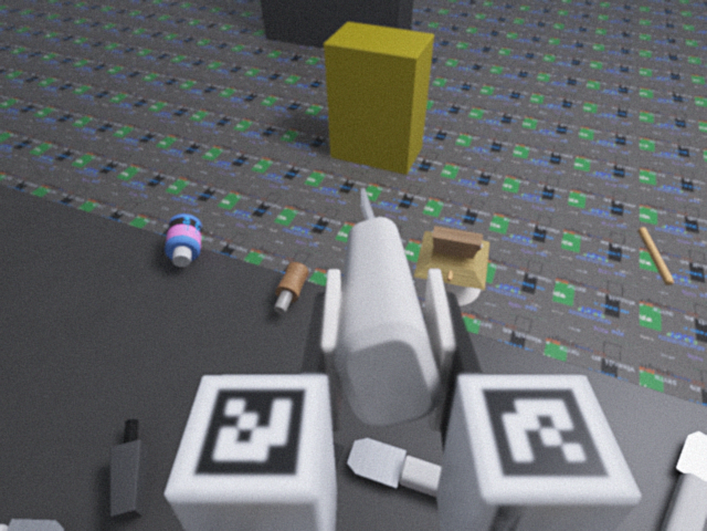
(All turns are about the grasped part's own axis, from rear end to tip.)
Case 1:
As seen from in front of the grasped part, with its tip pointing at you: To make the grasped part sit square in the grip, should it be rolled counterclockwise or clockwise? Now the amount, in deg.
17.8 deg counterclockwise

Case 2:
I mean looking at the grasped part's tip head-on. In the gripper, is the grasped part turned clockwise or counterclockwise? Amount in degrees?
17.8 deg clockwise

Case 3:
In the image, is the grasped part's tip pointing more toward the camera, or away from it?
Away

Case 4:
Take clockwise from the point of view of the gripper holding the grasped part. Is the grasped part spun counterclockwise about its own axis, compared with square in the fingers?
Yes
